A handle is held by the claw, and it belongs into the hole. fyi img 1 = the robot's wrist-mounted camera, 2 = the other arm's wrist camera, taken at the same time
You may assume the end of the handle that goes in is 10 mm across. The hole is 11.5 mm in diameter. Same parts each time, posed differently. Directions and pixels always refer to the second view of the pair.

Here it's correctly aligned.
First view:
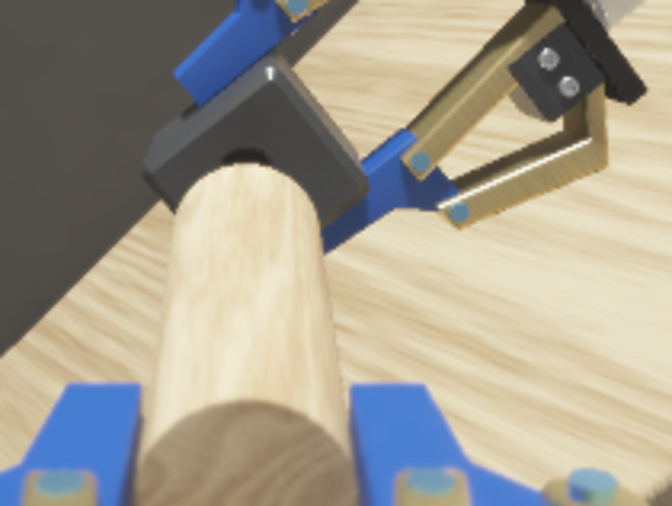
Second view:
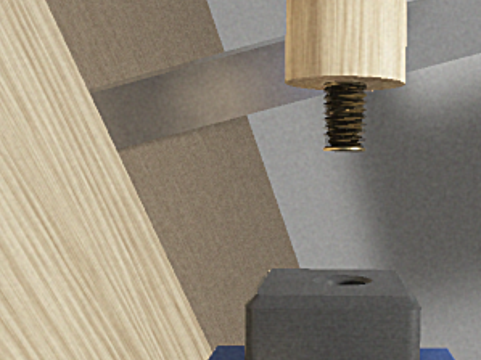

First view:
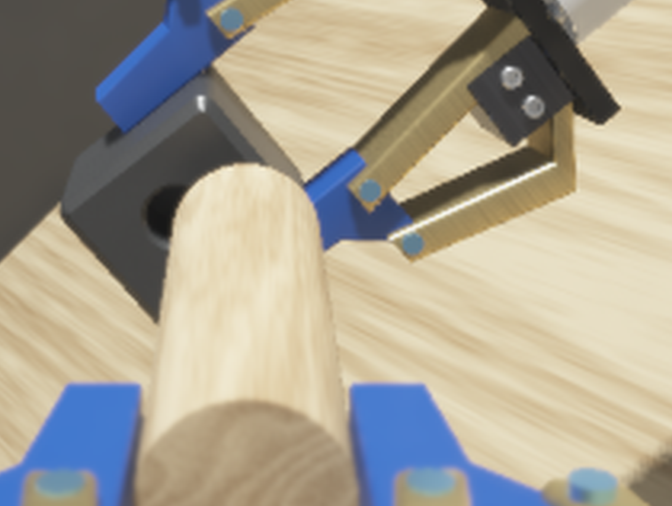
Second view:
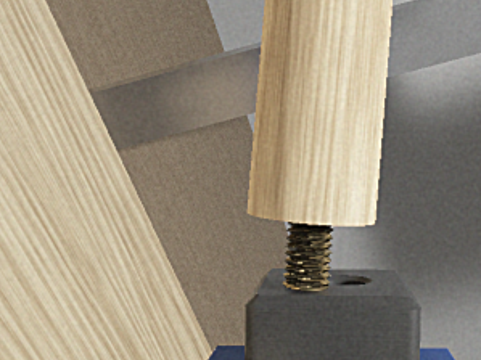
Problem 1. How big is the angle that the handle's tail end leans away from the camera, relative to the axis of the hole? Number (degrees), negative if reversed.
-1
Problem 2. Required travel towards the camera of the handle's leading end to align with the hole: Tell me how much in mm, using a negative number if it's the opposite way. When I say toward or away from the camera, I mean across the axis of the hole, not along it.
-10.9
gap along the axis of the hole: 0.5 mm
